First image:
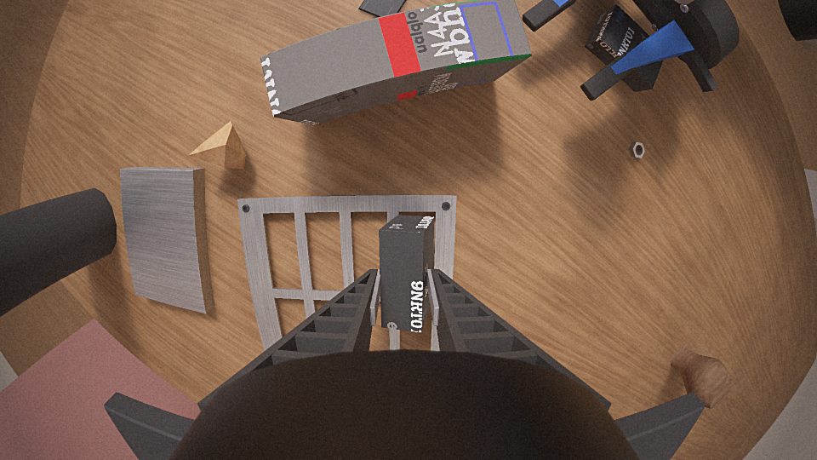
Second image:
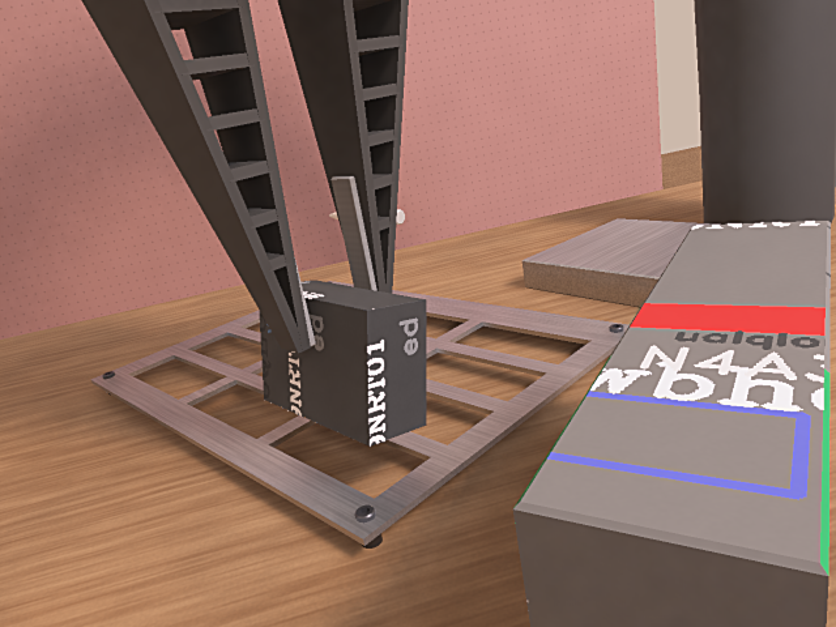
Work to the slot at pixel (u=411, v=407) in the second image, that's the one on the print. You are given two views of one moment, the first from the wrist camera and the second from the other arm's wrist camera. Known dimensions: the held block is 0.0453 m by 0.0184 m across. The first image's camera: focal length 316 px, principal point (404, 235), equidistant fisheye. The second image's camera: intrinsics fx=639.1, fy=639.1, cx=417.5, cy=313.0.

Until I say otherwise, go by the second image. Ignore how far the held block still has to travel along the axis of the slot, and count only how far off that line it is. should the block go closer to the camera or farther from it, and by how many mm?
farther from the camera, 14.8 mm
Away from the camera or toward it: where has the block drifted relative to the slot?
Toward it
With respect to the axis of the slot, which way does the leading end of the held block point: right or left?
Left
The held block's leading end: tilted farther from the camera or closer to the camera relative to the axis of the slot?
Closer
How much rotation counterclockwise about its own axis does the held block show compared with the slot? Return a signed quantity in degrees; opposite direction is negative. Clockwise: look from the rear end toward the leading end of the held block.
0
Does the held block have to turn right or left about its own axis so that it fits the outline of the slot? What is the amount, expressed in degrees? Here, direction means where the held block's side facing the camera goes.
0 deg
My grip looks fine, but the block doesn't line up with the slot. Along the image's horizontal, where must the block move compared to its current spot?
To the right of it.
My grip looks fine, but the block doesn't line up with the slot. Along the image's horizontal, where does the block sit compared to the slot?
To the left of it.
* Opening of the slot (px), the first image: (369, 253)
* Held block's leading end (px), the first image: (415, 259)
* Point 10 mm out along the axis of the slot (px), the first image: (368, 259)
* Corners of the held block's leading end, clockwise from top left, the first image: (397, 215), (434, 216), (431, 301), (398, 297)
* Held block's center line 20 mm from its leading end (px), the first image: (406, 273)
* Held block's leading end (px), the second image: (340, 412)
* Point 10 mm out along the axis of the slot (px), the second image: (405, 377)
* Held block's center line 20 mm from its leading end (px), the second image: (338, 337)
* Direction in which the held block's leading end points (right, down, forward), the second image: [0.00, 0.98, 0.20]
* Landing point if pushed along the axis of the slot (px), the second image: (349, 449)
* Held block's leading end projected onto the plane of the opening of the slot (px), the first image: (414, 252)
